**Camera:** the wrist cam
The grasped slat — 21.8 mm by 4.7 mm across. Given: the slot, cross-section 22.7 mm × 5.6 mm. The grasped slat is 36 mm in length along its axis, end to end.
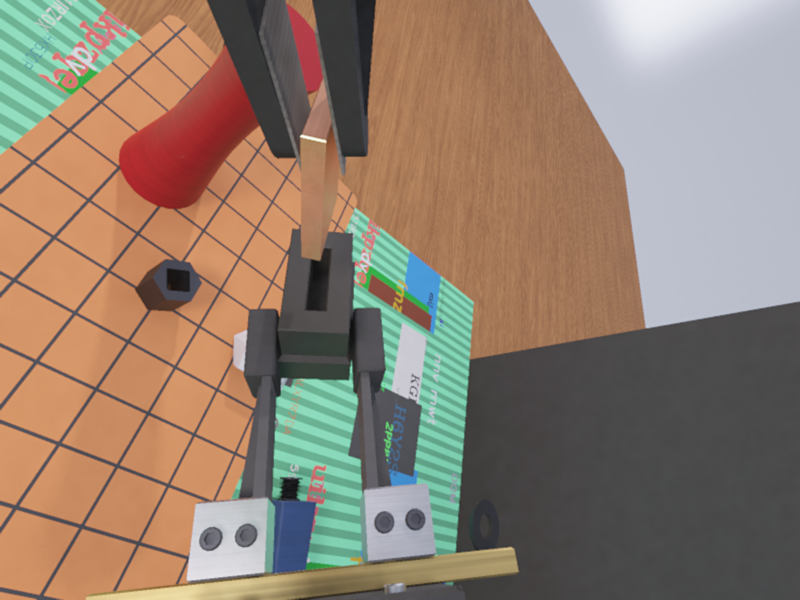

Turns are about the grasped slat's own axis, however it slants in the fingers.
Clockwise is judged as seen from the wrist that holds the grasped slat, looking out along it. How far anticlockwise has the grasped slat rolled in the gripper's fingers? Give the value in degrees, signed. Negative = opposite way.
-7.4

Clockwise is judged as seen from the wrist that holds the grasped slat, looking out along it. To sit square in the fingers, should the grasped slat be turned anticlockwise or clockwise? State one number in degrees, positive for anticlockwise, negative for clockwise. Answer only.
7.4

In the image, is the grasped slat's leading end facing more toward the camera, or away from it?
away

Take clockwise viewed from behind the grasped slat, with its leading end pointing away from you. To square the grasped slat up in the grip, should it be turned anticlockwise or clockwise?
anticlockwise
